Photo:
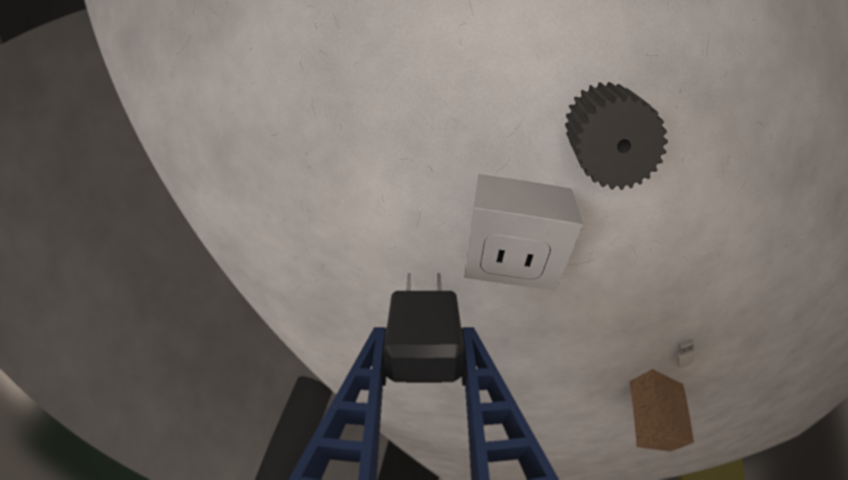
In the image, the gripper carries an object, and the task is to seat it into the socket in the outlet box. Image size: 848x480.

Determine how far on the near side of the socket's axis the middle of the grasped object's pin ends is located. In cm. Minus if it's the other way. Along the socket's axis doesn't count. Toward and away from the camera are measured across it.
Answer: -0.98
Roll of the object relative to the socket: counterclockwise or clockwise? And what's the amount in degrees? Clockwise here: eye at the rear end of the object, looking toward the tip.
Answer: 2 degrees counterclockwise
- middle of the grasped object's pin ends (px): (424, 278)
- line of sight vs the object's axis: 33 degrees
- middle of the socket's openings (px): (514, 258)
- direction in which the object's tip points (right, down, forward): [0.00, -0.44, 0.90]
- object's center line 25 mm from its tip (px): (424, 314)
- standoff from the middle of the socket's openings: 1.06 cm
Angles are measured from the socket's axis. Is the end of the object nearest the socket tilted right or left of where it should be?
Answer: left
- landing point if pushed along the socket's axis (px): (428, 262)
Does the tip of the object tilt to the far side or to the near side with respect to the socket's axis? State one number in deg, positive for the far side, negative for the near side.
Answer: +15
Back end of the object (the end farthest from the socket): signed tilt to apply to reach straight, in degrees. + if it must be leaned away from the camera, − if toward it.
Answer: 15°
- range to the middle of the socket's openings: 14.3 cm
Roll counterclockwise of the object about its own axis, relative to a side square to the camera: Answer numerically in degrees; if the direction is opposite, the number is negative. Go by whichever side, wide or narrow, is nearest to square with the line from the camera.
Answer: 0
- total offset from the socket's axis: 3.91 cm
